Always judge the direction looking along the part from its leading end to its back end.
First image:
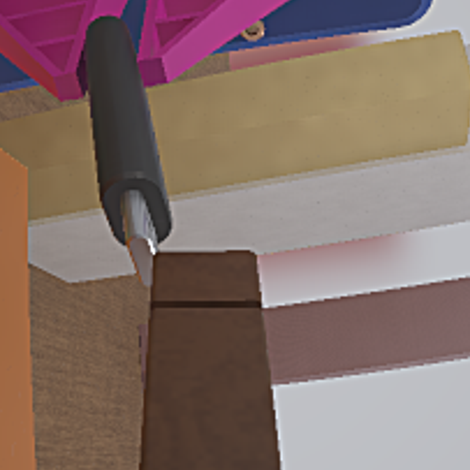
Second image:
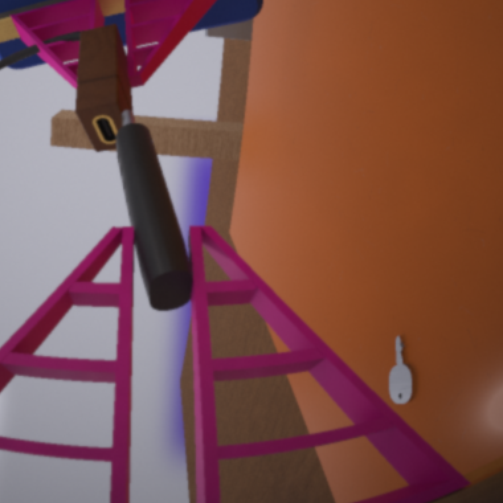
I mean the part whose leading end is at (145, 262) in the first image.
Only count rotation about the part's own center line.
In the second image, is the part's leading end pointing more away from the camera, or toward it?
away
